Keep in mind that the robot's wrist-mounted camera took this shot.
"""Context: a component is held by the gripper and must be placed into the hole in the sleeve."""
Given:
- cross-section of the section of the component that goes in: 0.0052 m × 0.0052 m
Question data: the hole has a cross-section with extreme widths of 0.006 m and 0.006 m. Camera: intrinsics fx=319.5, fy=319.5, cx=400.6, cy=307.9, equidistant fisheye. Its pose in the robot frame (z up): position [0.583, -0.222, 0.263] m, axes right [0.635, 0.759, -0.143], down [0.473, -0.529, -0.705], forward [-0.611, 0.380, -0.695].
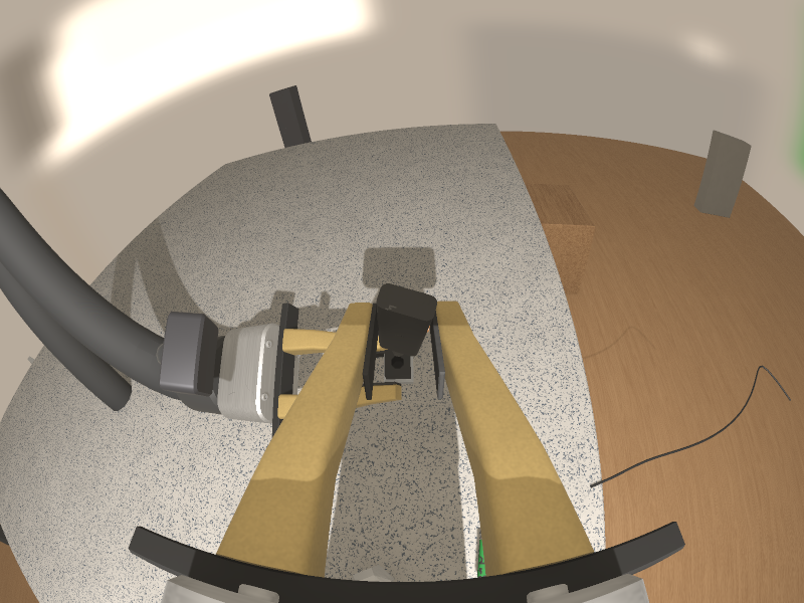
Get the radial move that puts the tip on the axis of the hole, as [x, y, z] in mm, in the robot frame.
[-0.2, -1.4, -0.2]
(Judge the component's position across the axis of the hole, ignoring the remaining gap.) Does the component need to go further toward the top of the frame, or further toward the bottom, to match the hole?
Further toward the bottom
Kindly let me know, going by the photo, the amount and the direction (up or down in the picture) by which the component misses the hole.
Up, 1 mm
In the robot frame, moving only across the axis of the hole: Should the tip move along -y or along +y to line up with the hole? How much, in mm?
-y, 1 mm
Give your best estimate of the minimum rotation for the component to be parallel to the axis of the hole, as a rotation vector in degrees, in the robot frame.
[3, -3, -2]
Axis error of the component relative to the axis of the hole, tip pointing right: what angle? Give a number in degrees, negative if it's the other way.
-4
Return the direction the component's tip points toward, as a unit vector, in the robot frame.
[-0.43, 0.13, -0.89]
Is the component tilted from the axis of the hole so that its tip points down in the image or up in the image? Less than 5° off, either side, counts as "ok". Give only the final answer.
ok
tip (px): (398, 350)
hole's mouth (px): (397, 362)
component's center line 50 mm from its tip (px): (405, 309)
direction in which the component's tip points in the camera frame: [-0.05, 0.36, 0.93]
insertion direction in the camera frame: [0.02, 0.36, 0.93]
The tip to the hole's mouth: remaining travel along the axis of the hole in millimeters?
Hard to tell from nearly end-on: probably 7 to 24 mm. A look from the side would help.
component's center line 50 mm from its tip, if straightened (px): (392, 310)
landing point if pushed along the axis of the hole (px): (399, 360)
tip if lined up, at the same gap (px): (395, 352)
